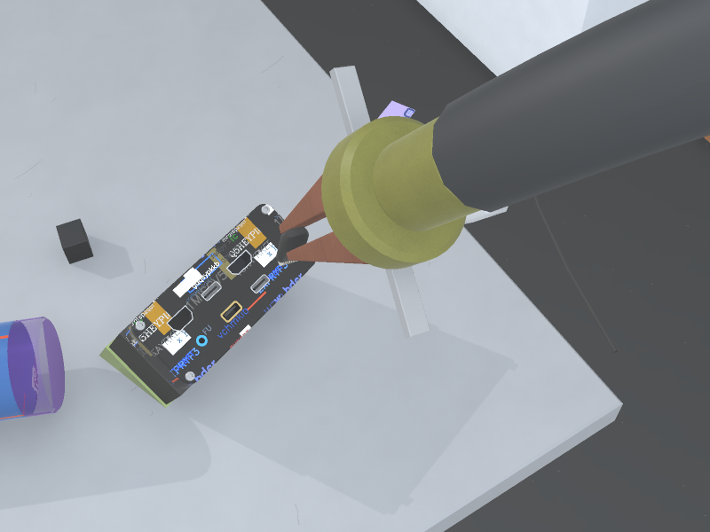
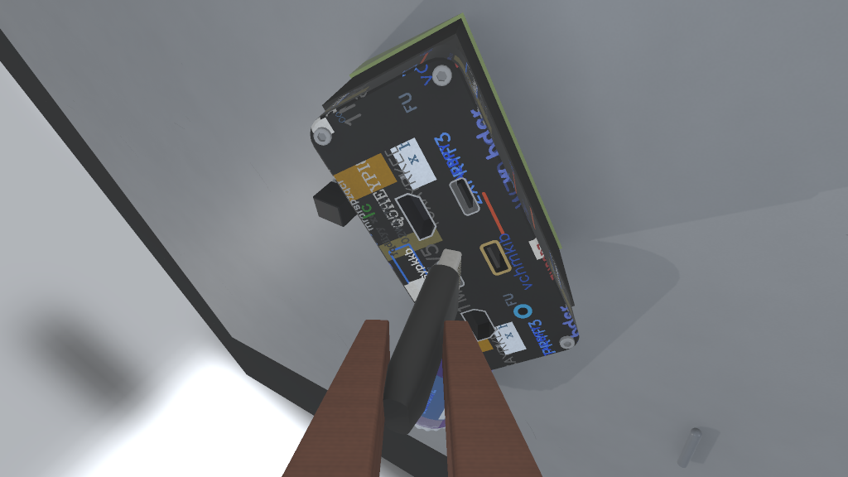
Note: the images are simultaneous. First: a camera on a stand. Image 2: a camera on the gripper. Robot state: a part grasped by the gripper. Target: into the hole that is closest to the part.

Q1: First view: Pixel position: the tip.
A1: (288, 260)

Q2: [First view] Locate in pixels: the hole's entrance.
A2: (260, 283)

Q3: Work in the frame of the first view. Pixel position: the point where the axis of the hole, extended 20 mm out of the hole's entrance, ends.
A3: (269, 276)

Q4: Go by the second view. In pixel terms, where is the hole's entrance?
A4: (464, 196)

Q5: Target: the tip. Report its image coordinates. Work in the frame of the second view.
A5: (452, 268)

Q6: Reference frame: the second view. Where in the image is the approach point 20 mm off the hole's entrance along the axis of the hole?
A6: (462, 226)

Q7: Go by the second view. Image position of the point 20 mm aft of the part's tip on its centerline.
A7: (428, 331)

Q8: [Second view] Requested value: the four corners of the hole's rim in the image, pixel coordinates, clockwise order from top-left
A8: (449, 183), (463, 178), (479, 209), (466, 215)

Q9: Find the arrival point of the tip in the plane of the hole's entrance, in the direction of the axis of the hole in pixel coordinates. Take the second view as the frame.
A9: (459, 185)

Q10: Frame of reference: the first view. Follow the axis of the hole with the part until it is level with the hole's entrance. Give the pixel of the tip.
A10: (264, 279)

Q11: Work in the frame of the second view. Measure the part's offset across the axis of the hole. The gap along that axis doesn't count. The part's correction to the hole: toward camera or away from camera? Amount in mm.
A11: Away from camera, 4 mm.

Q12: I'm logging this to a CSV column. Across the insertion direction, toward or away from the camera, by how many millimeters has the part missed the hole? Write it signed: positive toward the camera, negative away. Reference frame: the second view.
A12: 4

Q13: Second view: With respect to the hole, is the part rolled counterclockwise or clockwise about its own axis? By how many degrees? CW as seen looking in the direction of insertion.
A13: 28 degrees clockwise

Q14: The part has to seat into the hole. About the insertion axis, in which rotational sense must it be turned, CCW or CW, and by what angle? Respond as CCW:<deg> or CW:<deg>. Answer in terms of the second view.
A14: CCW:28

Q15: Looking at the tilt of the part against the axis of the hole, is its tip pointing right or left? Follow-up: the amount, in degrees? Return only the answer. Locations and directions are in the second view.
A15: 11 degrees right

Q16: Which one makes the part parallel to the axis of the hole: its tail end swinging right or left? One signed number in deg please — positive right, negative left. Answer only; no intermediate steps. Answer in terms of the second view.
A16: 11

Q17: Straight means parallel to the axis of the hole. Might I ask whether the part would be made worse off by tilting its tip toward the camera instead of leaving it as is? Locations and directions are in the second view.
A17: Yes

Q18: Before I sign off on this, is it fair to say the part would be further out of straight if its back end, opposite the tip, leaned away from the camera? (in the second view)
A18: Yes

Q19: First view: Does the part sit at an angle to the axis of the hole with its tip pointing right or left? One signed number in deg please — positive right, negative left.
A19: 12

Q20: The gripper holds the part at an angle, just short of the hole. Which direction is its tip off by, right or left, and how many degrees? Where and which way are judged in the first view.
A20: Right, 12 degrees
